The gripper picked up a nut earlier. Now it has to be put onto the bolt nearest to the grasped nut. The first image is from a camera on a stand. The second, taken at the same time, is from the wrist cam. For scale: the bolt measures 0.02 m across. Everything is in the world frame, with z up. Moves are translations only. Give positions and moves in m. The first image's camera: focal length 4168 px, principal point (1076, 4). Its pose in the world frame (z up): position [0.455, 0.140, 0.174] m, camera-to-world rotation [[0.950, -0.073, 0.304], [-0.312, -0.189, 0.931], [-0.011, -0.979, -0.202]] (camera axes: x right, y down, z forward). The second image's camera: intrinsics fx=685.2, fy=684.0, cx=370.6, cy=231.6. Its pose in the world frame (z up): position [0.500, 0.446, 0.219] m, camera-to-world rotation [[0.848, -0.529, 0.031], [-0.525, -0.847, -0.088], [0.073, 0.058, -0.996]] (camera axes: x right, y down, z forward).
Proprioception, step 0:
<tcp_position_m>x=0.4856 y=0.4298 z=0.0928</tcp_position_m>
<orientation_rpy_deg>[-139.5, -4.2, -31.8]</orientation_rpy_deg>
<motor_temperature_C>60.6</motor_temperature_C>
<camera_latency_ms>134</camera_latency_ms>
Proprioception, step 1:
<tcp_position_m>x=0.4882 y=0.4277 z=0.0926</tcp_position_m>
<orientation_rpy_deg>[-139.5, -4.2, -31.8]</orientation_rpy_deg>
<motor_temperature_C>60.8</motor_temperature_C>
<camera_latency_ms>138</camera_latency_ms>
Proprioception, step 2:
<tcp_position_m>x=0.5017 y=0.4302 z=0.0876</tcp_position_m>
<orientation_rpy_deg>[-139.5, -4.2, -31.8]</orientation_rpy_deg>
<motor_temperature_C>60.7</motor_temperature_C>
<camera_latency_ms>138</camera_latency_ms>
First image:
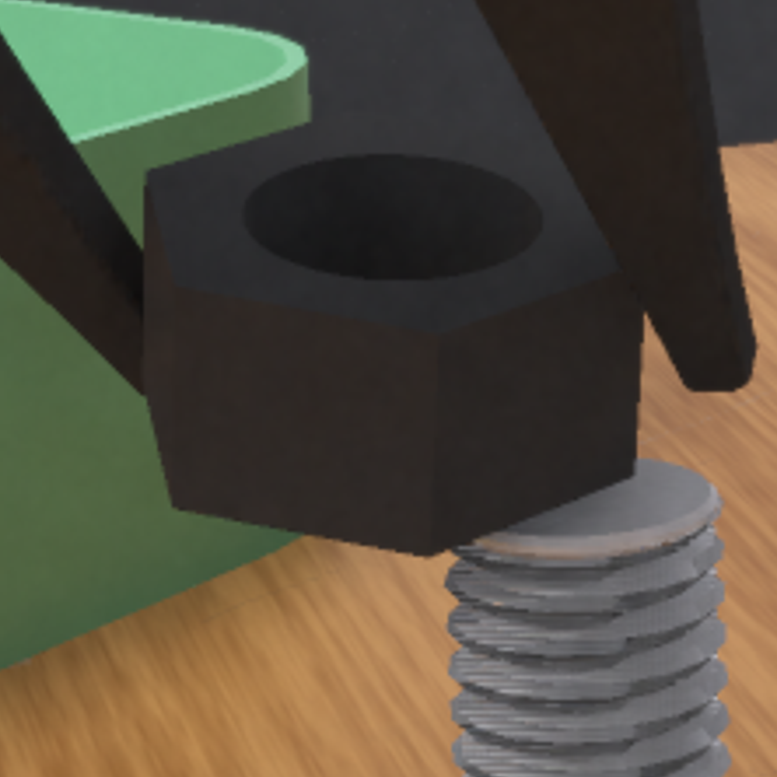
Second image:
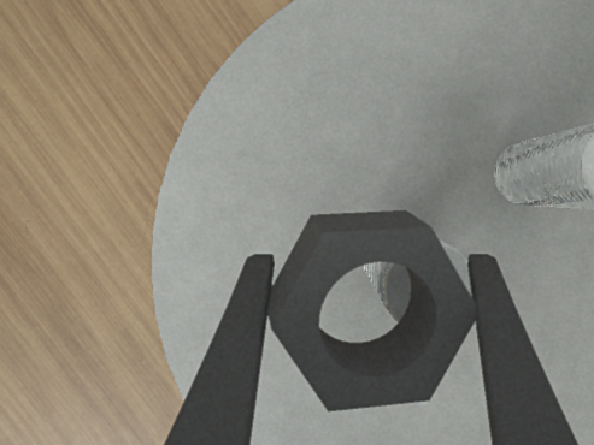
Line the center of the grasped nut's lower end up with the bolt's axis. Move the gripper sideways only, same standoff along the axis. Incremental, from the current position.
x=0.0125 y=-0.0076 z=0.0000
